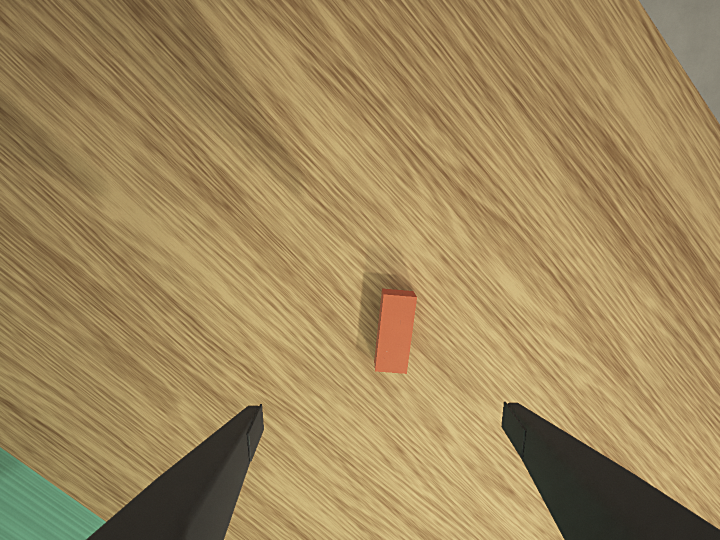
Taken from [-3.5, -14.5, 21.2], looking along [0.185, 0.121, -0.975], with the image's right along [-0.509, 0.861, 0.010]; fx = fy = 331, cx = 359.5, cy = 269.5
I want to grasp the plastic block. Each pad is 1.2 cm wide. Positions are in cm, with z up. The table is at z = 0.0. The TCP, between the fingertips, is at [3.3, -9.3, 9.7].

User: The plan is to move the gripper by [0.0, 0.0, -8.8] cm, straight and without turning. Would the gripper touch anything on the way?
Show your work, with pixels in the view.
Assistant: Path of the gripper's tip: [383, 415] to [372, 328]
Height above the table: 9.7 cm to 0.9 cm
Nothing is in the way.
Answer: No.

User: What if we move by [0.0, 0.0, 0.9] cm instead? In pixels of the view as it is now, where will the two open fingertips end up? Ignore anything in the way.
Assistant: [256, 433] and [512, 430]
